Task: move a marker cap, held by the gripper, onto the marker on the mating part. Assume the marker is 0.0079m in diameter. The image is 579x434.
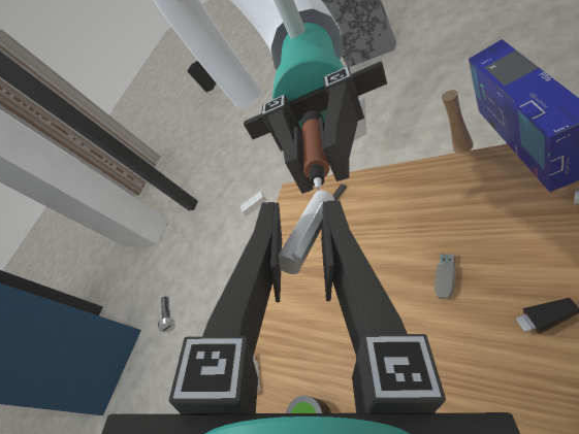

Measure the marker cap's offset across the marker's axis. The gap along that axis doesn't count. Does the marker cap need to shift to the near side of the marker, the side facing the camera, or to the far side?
far
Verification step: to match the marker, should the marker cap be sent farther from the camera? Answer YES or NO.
YES
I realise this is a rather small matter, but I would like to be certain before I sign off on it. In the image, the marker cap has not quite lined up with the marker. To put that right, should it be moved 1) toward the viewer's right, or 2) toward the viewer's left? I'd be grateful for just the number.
2
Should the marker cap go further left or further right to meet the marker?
left
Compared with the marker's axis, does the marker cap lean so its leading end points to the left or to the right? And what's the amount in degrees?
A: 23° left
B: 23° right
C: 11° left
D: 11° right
B
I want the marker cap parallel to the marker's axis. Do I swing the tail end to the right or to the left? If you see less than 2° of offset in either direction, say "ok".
right
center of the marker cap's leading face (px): [324, 198]
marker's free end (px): [318, 188]
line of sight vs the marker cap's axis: 44°
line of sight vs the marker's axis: 39°
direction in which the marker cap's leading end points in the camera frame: [0.41, -0.67, 0.62]
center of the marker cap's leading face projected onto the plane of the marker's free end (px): [323, 185]
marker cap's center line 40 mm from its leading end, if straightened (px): [331, 267]
